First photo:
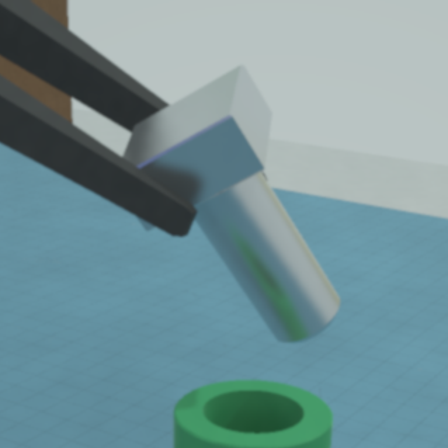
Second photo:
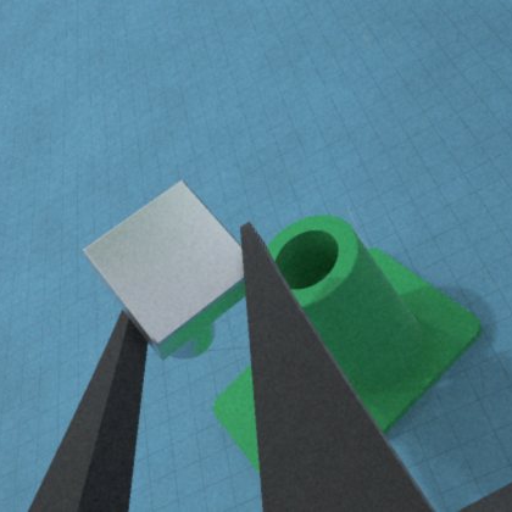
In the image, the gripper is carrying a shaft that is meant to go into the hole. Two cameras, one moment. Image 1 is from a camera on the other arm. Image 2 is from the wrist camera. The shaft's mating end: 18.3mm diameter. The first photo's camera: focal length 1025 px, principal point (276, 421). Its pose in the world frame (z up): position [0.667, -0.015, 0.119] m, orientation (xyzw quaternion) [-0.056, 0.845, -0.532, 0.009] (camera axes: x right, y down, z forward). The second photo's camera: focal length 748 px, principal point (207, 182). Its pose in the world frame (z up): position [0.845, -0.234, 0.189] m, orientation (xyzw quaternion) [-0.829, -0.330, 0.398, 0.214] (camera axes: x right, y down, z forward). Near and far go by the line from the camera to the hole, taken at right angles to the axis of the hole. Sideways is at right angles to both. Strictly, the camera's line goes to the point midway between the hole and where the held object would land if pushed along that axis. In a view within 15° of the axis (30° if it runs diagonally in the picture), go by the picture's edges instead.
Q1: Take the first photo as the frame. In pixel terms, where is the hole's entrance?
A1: (253, 410)
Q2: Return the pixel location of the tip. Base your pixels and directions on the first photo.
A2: (310, 323)
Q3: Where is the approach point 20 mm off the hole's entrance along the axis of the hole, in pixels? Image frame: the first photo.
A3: (256, 321)
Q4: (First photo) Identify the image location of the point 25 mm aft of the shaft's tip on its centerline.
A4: (257, 242)
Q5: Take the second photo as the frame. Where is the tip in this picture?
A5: (185, 330)
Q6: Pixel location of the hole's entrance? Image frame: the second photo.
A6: (305, 259)
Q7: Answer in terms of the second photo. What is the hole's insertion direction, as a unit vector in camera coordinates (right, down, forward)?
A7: [0.52, 0.62, 0.59]
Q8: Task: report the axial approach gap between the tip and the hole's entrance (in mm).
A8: 5
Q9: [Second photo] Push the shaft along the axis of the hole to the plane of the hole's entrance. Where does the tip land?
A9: (194, 339)
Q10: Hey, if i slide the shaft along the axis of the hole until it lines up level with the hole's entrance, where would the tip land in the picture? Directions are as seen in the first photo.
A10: (309, 344)
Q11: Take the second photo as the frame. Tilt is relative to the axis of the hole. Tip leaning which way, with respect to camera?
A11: Away from the camera.
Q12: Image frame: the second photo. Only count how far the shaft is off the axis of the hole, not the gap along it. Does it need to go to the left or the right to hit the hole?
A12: right
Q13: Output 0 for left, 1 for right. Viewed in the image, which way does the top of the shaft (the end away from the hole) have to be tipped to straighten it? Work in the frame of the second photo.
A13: 0
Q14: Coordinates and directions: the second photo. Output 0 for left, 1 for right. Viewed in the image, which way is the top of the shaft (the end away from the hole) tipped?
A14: 1
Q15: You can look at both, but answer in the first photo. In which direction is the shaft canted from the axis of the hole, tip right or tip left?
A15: right
